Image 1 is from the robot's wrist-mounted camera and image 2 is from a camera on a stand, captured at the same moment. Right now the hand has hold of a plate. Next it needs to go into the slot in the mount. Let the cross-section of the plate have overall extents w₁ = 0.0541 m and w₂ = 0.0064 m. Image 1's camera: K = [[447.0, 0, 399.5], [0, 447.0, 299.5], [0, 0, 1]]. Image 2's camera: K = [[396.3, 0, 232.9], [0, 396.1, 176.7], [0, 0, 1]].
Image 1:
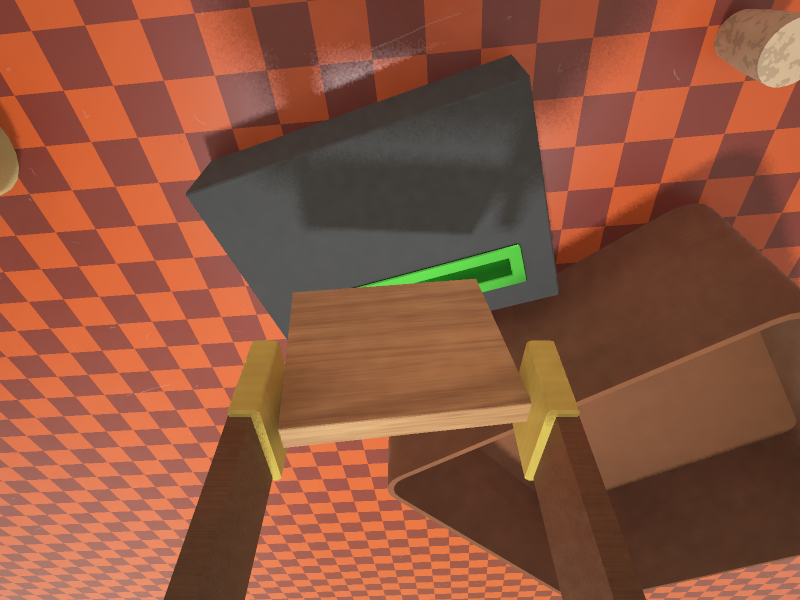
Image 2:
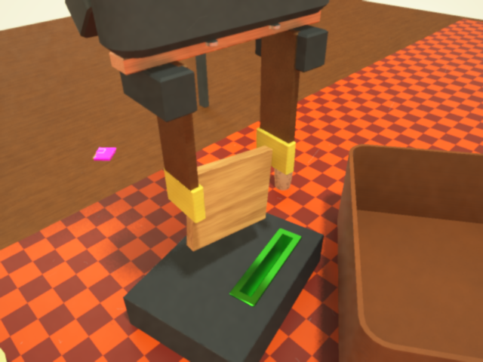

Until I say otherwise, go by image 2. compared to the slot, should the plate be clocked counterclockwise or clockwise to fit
counterclockwise
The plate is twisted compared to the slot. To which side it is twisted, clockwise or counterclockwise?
Clockwise
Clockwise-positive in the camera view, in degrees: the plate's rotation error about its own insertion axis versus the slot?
18°
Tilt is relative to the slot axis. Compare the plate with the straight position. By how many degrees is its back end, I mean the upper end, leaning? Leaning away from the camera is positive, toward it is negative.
+7°
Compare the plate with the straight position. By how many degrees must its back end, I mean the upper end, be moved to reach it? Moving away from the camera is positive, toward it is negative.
-7°
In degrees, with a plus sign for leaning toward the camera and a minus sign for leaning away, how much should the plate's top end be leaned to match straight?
+7°
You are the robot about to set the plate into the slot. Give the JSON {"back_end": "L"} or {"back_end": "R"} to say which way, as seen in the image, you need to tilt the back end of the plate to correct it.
{"back_end": "L"}
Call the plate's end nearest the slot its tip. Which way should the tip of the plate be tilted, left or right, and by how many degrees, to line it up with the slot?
Right, 4 degrees
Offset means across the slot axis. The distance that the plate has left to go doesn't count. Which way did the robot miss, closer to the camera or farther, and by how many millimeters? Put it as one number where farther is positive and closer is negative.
+1.6 mm
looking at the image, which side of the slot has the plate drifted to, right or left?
left
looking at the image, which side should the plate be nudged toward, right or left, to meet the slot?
right
